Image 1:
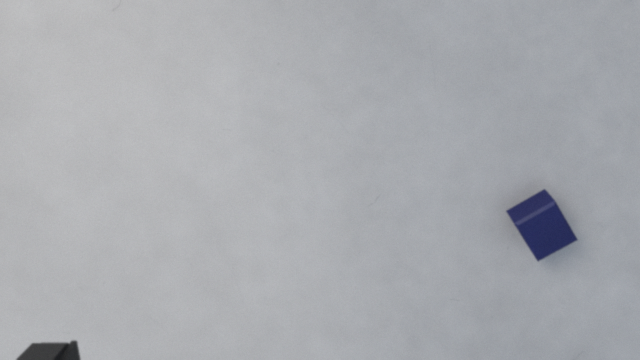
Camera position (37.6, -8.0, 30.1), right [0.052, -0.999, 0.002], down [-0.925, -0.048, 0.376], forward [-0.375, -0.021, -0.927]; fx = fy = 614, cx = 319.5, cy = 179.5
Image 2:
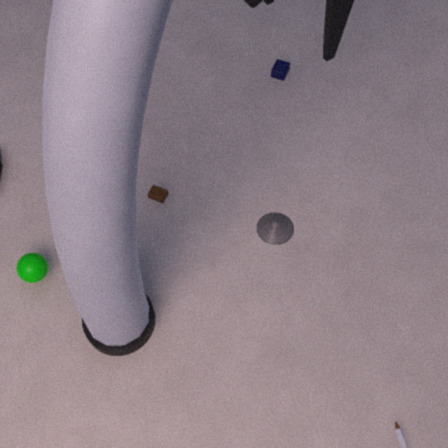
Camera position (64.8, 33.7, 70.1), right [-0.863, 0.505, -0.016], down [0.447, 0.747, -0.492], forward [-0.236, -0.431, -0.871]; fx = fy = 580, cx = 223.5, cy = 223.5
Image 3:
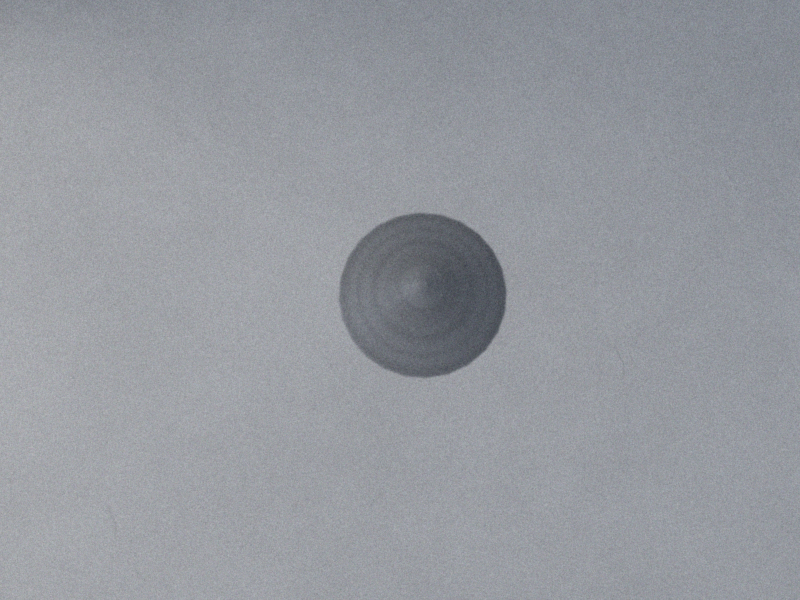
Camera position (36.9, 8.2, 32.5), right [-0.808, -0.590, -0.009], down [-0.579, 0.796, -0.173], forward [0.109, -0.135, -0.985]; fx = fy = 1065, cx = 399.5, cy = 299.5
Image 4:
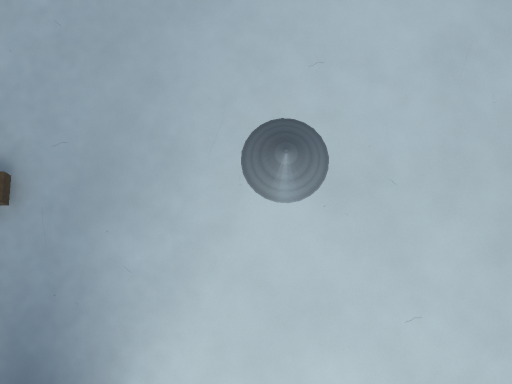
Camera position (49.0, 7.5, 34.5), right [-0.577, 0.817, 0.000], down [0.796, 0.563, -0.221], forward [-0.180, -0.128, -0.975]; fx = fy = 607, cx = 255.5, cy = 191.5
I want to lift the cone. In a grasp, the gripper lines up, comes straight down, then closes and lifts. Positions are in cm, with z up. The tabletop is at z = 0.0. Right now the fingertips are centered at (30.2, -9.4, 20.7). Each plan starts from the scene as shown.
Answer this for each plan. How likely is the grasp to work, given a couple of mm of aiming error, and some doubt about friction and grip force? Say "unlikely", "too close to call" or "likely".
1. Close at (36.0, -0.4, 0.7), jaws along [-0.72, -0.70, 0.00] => unlikely
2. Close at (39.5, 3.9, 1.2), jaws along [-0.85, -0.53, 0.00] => unlikely
